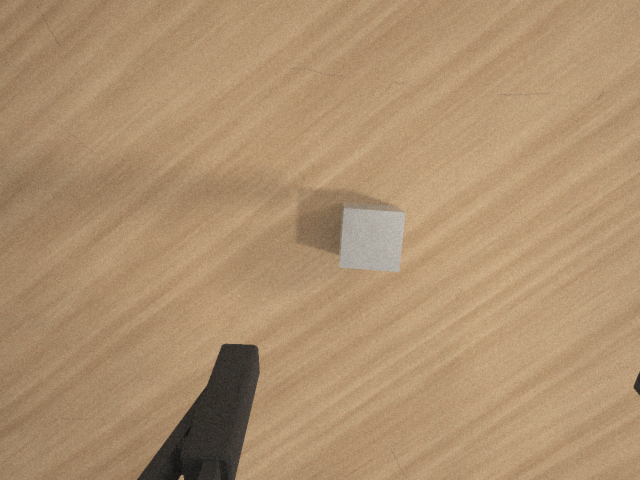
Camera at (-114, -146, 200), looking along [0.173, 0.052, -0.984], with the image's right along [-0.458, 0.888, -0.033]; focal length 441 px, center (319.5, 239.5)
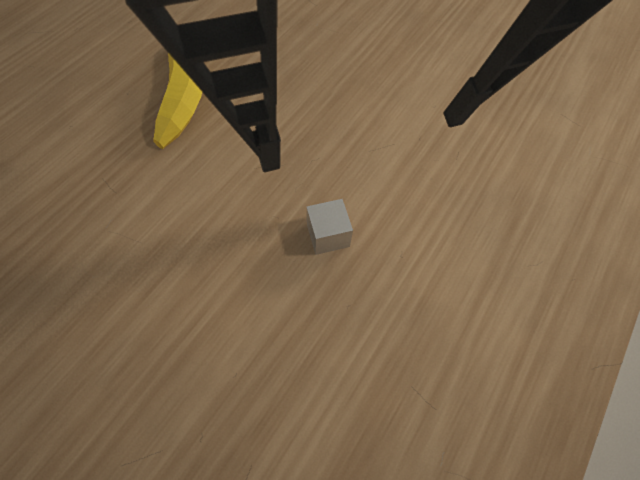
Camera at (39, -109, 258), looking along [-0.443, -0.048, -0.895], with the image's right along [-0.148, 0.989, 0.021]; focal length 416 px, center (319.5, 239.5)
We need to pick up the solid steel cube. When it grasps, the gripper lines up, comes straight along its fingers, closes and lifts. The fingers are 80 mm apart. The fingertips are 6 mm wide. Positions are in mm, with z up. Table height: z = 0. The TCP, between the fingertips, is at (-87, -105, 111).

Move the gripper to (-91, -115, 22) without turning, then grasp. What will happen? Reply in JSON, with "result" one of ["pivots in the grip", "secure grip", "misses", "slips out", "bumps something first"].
{"result": "secure grip"}
